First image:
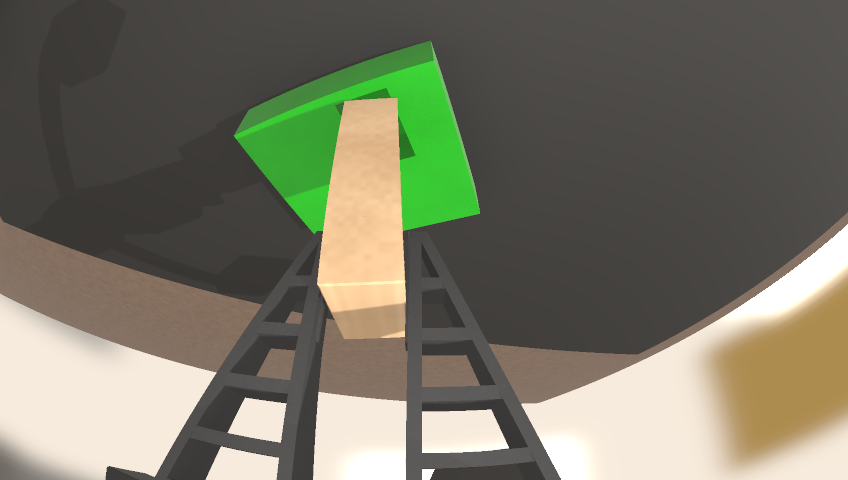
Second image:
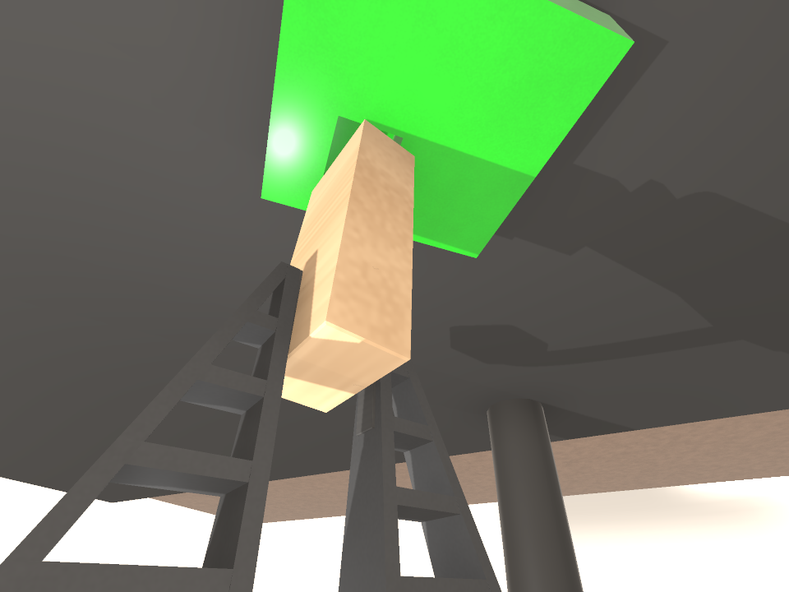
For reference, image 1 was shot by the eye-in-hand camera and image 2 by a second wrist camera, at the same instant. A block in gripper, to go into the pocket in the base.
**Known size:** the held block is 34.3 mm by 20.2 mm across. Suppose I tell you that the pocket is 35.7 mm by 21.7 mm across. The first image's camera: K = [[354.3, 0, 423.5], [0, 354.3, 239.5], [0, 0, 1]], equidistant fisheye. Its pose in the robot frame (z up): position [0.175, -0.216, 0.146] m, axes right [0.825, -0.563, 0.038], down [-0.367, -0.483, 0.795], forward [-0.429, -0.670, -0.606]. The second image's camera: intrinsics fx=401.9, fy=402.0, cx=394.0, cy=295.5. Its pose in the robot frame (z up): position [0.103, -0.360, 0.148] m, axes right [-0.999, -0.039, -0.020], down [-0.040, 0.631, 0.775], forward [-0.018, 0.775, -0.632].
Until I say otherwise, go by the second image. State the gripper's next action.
Turn the block 18 deg counterclockwise, as seen from its tail end. Shift the block 1.6 mm left. Then push it straight in.
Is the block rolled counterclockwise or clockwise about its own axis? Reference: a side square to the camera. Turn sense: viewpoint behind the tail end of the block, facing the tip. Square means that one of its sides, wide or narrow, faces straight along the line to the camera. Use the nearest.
Clockwise
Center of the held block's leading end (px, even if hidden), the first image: (374, 134)
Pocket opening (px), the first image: (377, 131)
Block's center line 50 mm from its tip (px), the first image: (370, 228)
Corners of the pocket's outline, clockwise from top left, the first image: (334, 105), (386, 87), (415, 155), (370, 168)
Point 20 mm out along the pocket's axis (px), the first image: (374, 162)
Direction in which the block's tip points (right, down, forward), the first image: [-0.07, -0.80, 0.60]
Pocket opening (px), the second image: (356, 172)
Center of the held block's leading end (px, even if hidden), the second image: (361, 173)
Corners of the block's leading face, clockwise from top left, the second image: (365, 120), (412, 155), (358, 217), (314, 190)
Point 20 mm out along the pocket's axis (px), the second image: (351, 208)
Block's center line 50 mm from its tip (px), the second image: (343, 277)
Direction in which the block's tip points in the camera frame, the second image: [0.04, -0.76, 0.65]
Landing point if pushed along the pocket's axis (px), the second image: (361, 172)
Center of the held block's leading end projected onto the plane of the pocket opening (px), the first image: (374, 133)
